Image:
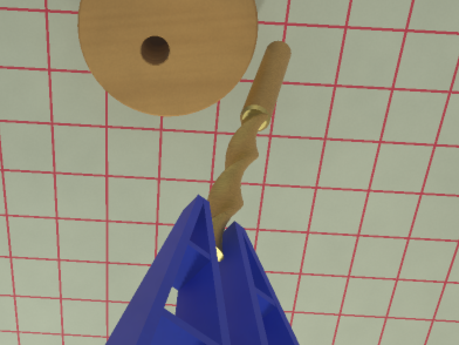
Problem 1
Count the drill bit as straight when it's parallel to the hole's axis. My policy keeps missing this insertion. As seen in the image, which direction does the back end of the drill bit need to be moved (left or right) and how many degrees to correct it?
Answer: Right, 15 degrees
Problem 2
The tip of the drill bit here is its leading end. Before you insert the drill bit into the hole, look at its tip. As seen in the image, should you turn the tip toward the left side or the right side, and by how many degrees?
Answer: The left side, 15 degrees
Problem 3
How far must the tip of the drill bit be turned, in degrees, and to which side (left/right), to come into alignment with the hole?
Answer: 15 degrees, left
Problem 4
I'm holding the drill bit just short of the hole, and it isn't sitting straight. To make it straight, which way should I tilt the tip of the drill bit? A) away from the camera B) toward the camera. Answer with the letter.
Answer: A
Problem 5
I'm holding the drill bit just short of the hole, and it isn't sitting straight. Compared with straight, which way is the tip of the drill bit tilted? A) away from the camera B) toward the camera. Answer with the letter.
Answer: B
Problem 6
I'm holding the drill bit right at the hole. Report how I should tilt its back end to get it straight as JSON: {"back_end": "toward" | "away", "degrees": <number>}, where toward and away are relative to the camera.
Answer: {"back_end": "toward", "degrees": 7}
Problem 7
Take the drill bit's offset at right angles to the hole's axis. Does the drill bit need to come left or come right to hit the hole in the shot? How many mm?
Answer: Left, 42.9 mm
